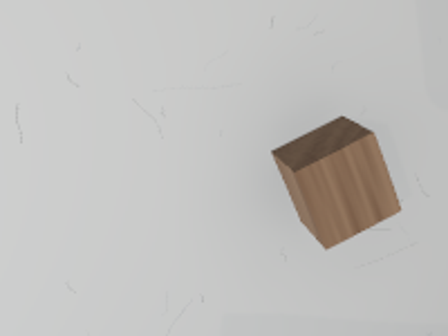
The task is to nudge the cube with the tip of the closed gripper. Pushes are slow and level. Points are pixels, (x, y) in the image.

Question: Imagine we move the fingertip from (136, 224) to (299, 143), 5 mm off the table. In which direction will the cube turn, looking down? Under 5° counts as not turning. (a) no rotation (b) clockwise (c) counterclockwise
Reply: b
